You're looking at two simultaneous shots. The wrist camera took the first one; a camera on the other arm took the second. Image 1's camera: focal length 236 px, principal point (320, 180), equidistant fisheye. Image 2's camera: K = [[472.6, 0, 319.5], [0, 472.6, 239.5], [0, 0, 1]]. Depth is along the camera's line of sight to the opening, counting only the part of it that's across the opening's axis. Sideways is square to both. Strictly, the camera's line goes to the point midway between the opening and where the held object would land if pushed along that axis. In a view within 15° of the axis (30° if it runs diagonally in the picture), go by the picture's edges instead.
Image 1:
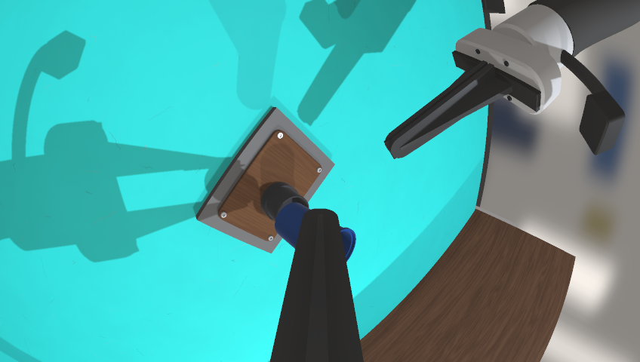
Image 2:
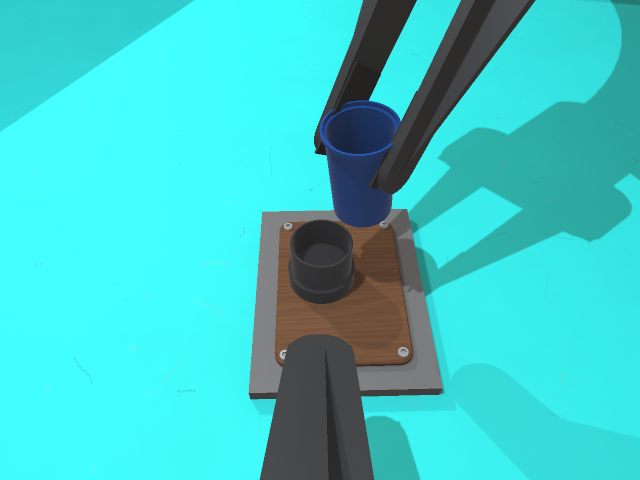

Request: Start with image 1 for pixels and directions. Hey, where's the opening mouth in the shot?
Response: (293, 213)
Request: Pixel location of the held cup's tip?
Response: (290, 220)
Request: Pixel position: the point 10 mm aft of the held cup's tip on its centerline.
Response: (298, 225)
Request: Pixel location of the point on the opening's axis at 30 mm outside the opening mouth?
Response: (312, 229)
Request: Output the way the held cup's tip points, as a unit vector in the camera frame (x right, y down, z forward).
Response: [-0.67, -0.31, 0.68]
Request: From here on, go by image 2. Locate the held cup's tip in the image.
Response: (362, 204)
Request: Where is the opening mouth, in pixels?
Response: (321, 242)
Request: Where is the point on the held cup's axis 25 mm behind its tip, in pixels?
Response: (361, 169)
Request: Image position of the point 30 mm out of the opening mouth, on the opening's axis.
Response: (321, 202)
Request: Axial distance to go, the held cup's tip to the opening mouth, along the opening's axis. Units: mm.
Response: 26 mm
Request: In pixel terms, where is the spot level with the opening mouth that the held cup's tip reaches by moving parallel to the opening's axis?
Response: (359, 237)
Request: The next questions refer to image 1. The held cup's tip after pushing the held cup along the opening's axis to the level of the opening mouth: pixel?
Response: (276, 206)
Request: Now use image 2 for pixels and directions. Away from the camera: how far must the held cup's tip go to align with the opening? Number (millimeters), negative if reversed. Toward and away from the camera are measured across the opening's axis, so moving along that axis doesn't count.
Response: -4
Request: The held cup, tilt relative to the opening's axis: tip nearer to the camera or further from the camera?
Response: Further
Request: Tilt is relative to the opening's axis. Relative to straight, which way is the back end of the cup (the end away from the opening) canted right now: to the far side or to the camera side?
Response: Camera side
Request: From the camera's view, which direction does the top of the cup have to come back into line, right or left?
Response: Right
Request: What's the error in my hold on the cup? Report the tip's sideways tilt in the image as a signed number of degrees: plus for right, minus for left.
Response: 4.7°
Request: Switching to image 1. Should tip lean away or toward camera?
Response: away
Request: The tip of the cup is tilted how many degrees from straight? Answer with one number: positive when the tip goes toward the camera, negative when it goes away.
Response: +4.4°
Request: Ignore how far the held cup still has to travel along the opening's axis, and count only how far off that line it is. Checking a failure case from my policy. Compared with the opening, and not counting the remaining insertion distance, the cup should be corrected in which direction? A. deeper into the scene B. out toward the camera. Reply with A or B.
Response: A
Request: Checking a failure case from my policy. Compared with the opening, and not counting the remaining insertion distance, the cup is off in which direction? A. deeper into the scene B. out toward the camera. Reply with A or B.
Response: B
